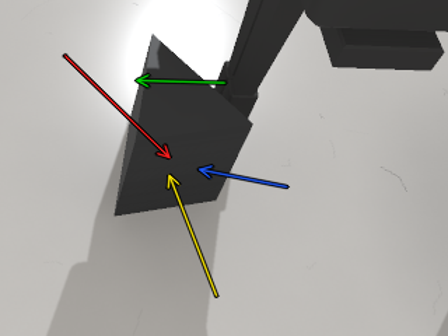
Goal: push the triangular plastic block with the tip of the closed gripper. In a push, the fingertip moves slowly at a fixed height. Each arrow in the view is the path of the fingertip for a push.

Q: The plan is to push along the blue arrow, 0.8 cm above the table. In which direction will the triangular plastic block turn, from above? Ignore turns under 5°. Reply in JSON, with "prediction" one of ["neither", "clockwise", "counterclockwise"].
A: {"prediction": "clockwise"}
